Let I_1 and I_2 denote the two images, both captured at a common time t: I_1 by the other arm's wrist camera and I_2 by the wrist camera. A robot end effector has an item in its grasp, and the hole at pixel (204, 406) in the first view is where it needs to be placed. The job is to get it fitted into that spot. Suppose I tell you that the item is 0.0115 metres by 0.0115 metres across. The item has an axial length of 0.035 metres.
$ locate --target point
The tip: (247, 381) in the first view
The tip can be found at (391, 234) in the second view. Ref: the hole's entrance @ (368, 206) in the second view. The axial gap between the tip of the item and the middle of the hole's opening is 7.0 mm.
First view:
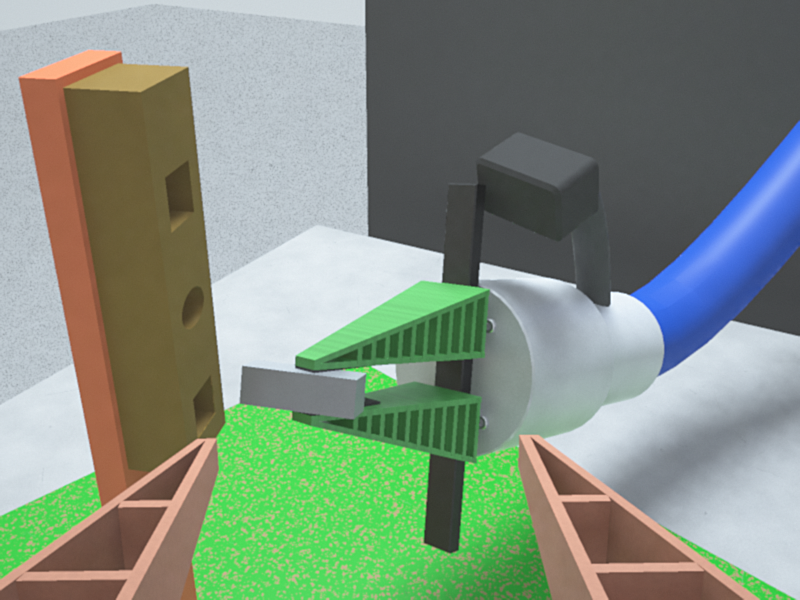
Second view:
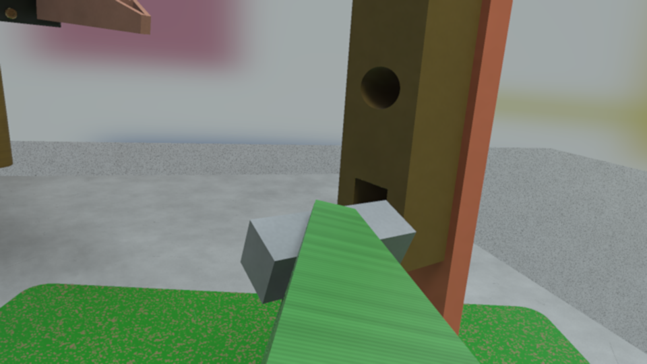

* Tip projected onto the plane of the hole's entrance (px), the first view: (225, 379)
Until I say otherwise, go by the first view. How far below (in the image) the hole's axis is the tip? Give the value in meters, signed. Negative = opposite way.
-0.009
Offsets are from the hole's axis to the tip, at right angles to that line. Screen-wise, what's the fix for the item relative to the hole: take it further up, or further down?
Take it further down on the screen.
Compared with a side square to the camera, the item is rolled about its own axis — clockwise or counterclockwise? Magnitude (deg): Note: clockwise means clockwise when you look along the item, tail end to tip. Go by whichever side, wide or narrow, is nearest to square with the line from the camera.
Counterclockwise, 13 deg
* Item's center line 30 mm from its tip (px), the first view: (343, 393)
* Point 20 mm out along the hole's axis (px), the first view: (272, 413)
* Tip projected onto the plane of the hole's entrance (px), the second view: (412, 229)
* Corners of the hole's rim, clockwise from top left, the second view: (354, 177), (387, 189), (382, 236), (351, 221)
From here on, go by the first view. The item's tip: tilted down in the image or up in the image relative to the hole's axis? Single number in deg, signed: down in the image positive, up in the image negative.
-1
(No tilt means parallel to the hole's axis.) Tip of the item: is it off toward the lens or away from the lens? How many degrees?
Away from the lens, 2°
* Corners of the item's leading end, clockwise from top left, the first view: (241, 365), (256, 359), (253, 396), (239, 403)
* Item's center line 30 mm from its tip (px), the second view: (279, 256)
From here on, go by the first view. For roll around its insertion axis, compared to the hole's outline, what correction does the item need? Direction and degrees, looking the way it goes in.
Counterclockwise 22°
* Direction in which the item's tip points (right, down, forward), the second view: [0.83, -0.09, 0.55]
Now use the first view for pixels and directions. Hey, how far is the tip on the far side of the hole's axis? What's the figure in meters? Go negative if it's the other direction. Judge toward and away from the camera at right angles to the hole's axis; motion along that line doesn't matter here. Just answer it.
0.014
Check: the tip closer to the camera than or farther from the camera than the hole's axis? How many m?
Farther, 0.014 m
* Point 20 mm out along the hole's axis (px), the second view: (307, 216)
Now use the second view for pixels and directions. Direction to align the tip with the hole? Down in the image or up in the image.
Up
